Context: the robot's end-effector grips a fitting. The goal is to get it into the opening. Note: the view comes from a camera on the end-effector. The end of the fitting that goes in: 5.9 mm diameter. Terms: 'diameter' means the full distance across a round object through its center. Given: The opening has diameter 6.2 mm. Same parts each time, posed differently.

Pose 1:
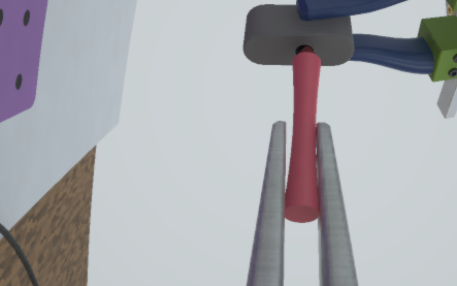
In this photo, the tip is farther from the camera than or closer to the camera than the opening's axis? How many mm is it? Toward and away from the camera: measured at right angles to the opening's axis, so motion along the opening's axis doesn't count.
1 mm closer
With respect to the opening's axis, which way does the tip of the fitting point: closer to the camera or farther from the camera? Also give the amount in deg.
0°
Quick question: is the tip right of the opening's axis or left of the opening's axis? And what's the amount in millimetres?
1 mm right

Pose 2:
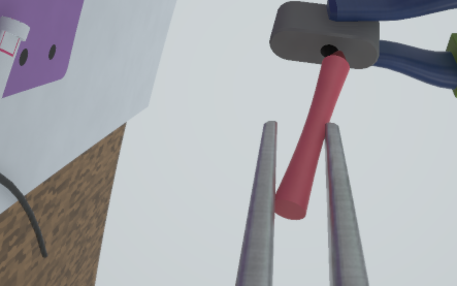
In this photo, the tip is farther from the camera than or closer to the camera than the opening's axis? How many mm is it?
1 mm closer
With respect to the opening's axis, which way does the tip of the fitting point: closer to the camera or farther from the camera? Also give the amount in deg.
0°
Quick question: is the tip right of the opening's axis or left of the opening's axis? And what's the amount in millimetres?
4 mm right

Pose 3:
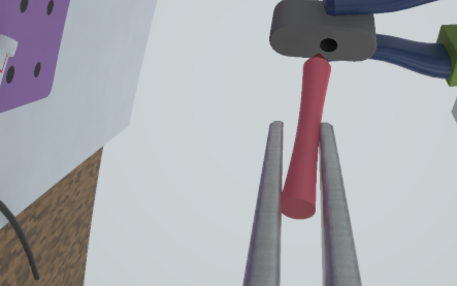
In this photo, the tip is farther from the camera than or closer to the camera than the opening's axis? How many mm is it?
0 mm
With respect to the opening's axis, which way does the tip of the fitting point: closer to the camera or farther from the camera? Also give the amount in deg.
3° farther
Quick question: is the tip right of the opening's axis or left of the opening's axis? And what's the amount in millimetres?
3 mm left

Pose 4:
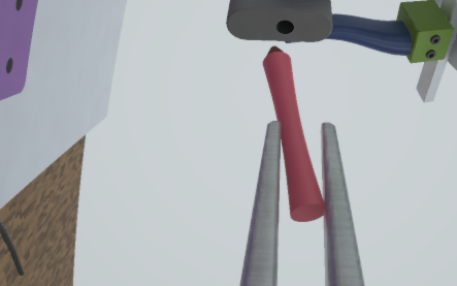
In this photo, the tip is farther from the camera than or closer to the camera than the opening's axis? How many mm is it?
0 mm
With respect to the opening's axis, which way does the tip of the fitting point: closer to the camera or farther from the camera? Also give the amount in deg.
0°
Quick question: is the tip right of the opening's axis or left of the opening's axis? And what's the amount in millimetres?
3 mm left

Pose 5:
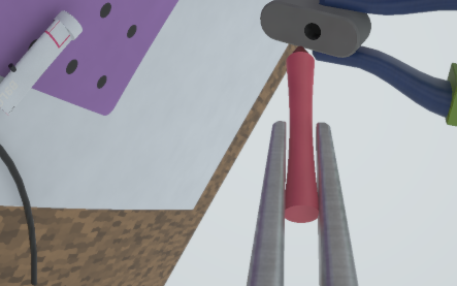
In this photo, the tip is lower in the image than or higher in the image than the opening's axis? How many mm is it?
3 mm lower
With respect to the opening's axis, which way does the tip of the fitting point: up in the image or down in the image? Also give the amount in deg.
22° up
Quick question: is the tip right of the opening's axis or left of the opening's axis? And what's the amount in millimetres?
1 mm left

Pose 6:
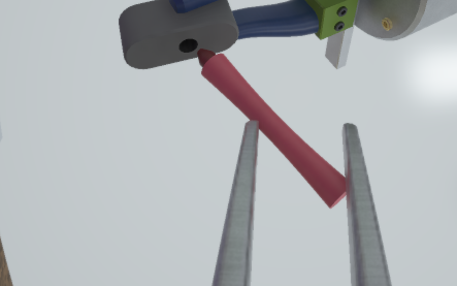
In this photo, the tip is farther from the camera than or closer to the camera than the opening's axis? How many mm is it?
0 mm
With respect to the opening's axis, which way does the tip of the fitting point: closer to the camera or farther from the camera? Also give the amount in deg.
10° closer
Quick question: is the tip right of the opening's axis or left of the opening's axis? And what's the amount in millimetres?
3 mm right

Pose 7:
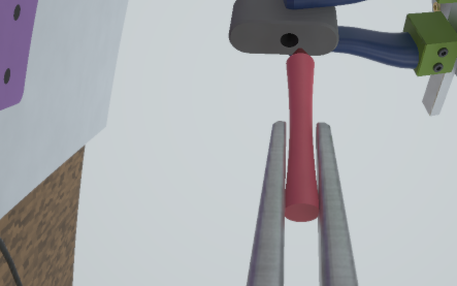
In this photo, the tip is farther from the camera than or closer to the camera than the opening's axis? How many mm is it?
1 mm farther
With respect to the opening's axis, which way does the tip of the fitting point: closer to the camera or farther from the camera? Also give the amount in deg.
0°
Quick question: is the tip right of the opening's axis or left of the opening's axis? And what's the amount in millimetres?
4 mm right

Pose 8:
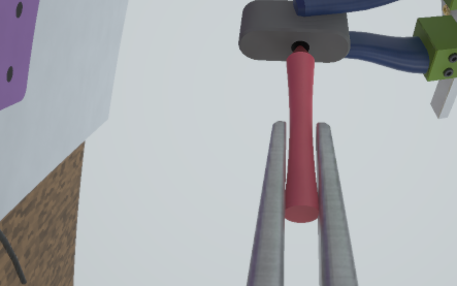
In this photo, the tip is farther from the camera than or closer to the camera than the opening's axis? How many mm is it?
0 mm
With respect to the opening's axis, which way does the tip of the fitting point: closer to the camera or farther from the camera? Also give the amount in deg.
0°
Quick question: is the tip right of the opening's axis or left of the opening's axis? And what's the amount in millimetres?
0 mm
